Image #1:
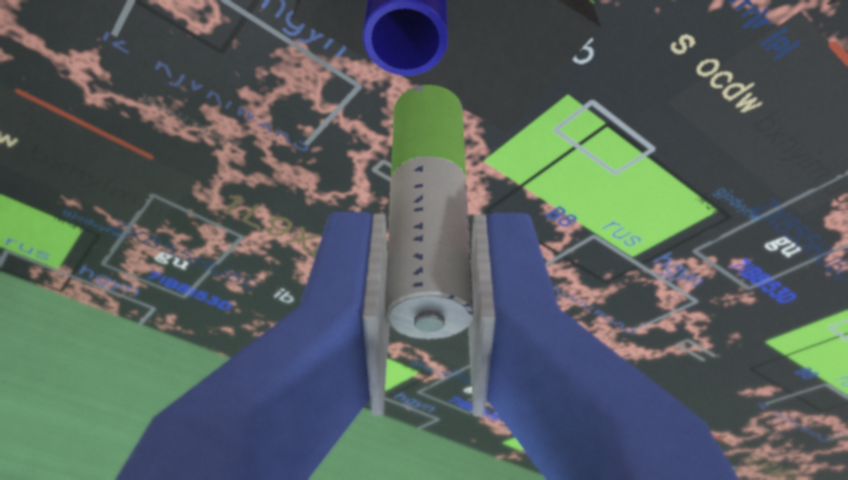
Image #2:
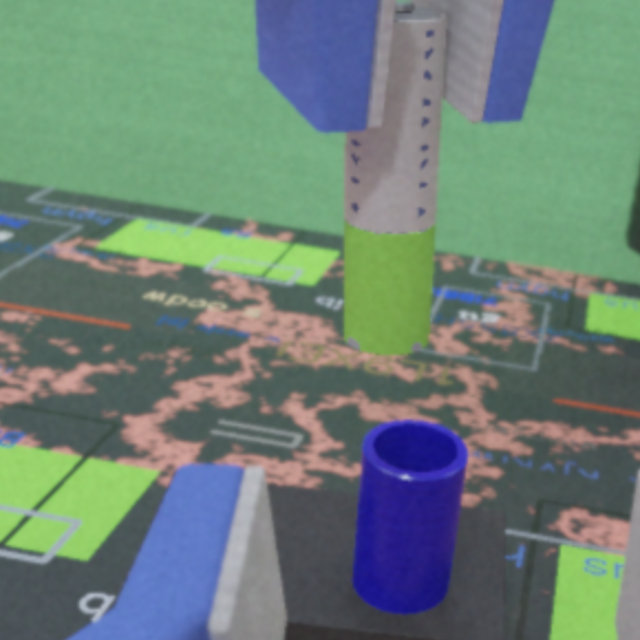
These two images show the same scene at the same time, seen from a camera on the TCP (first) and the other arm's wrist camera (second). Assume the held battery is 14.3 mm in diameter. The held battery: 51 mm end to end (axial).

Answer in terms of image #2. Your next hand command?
Swing the held battery's back end 3° right and 4° toward the camera, pivoting on its tip. Shift the held battery 6.8 mm right and 1.4 mm toward the camera. Then slide it straight in.
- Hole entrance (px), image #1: [405, 40]
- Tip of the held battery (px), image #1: [428, 111]
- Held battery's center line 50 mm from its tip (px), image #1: [429, 318]
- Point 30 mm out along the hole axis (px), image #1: [400, 122]
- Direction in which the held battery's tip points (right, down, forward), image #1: [0.00, -0.79, 0.62]
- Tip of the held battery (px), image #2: [386, 339]
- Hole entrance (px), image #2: [415, 447]
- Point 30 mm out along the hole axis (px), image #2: [433, 292]
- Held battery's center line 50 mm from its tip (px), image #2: [396, 11]
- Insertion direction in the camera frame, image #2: [-0.11, 0.79, 0.60]
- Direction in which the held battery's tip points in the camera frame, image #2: [-0.06, 0.84, 0.54]
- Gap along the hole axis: 20.0 mm
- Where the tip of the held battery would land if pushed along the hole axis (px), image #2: [378, 439]
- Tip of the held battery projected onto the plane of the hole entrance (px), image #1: [428, 58]
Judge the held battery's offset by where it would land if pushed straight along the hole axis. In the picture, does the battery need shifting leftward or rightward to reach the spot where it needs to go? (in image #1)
It needs shifting leftward.
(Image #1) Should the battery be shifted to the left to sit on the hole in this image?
Yes
